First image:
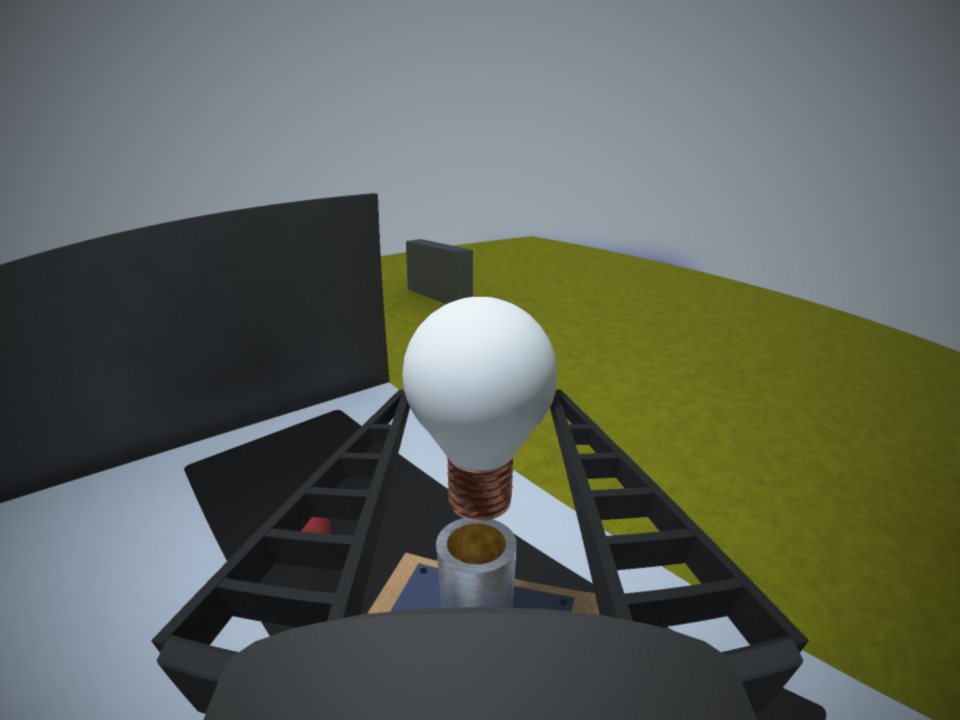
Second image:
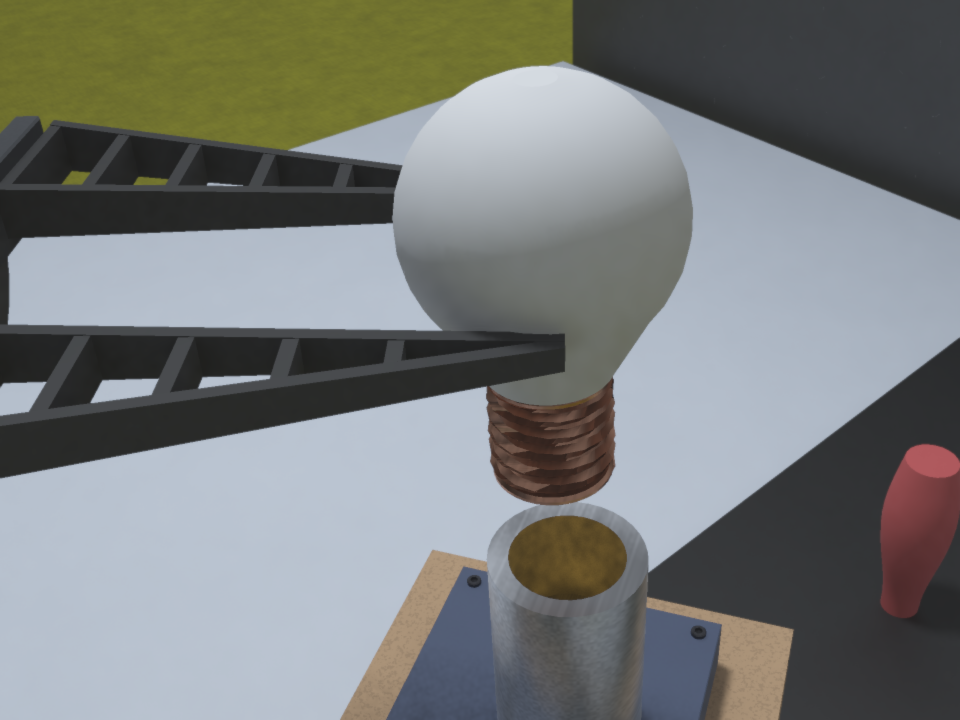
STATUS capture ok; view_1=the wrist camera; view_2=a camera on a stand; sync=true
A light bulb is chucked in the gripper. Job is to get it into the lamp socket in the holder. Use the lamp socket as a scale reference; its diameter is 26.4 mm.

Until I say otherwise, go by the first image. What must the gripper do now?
Shift the light bulb 0.0017 m left and 0.0028 m to the far side. Then guide it straight in.
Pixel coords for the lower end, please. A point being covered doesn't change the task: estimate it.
(480, 501)
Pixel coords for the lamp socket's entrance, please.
(476, 543)
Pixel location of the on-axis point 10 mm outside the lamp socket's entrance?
(476, 527)
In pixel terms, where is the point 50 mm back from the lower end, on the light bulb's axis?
(480, 393)
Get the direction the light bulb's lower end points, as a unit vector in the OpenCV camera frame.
[0.00, 0.91, 0.41]
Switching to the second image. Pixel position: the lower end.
(553, 467)
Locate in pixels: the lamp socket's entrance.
(567, 556)
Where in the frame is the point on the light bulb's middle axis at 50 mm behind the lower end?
(543, 257)
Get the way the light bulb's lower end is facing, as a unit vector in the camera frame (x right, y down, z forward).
[0.07, 0.82, 0.57]
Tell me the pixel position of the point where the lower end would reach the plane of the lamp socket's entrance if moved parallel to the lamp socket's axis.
(554, 561)
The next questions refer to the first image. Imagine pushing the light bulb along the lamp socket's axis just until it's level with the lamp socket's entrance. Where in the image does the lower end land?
(480, 547)
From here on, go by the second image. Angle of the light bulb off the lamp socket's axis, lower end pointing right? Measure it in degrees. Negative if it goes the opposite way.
+1
